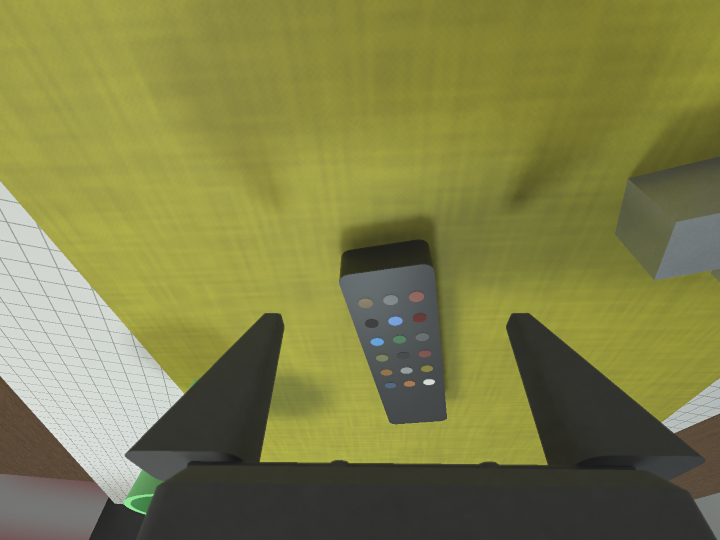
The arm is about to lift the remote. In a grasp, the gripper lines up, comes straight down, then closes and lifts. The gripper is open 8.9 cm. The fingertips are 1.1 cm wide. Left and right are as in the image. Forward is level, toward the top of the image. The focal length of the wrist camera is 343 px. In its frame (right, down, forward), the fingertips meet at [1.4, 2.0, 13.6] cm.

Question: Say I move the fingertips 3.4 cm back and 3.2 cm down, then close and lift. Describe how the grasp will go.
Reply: It's held firmly, and lifts cleanly.

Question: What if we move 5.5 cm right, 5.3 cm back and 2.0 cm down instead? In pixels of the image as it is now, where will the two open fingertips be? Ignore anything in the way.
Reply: [405, 352] and [570, 352]

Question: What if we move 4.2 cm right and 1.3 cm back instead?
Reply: [386, 340] and [600, 340]

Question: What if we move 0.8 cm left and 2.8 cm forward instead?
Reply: [246, 268] and [509, 267]
